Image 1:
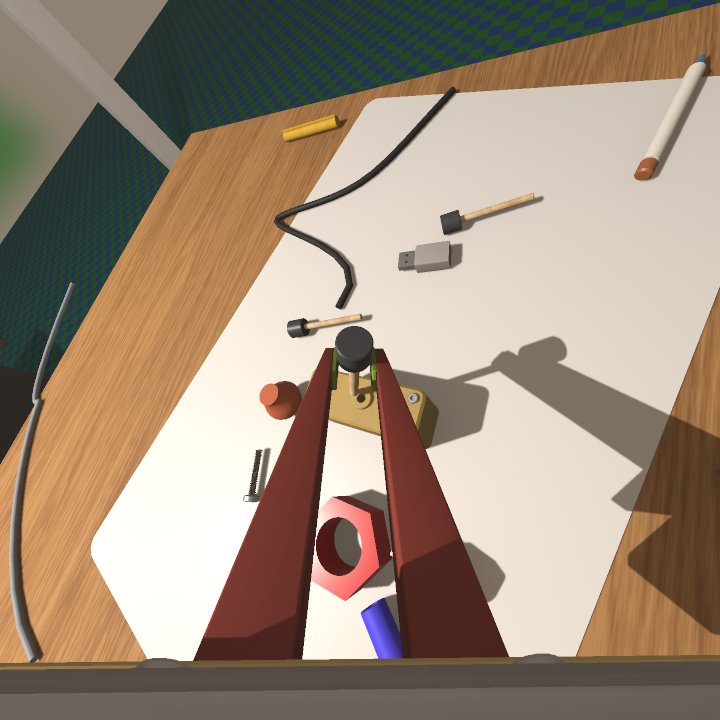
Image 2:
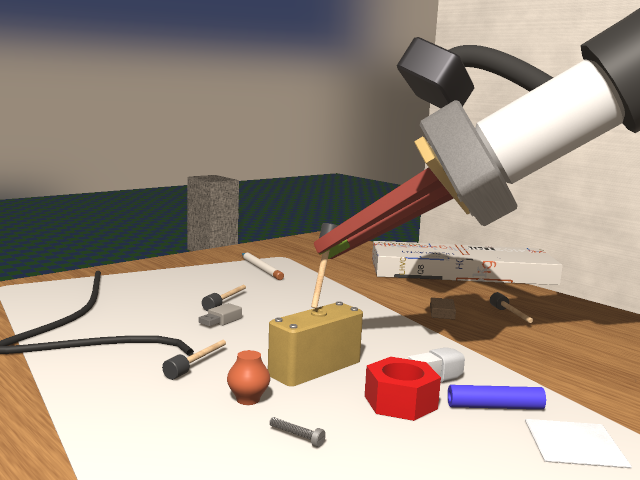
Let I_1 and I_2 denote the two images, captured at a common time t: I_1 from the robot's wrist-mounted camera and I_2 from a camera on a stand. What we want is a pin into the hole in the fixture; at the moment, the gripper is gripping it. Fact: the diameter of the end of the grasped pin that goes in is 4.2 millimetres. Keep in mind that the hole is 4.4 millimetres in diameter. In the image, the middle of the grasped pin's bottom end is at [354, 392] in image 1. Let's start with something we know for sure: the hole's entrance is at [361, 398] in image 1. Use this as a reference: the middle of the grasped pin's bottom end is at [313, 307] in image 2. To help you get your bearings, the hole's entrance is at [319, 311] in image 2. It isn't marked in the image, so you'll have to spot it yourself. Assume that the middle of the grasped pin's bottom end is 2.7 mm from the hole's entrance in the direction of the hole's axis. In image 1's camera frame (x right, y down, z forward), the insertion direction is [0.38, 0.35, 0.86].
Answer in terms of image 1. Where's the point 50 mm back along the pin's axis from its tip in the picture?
[354, 349]

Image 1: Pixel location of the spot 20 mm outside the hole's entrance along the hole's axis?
[343, 387]

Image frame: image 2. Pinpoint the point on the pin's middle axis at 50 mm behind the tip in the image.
[329, 233]

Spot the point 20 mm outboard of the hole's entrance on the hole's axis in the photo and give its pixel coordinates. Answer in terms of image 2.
[320, 282]

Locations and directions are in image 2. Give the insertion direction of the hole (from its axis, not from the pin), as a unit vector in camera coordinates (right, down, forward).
[-0.05, 0.97, 0.23]

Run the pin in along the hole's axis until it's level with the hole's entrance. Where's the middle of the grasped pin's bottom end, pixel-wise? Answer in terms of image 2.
[313, 311]

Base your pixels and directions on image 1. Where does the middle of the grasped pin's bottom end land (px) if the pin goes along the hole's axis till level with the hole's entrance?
[356, 393]

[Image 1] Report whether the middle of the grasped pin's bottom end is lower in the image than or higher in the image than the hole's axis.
higher

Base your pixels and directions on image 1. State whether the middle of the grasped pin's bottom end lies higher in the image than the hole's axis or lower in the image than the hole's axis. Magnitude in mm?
higher, 2.5 mm

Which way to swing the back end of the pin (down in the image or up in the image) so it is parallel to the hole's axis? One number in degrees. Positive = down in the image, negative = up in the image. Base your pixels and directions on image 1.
+1

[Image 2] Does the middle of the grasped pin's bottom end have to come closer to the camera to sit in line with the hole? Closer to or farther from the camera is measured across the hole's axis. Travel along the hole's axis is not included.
no

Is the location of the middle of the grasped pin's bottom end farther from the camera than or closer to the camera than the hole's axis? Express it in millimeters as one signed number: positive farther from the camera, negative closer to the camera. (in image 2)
-1.2

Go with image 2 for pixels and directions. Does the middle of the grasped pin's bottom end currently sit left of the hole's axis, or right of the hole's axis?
left
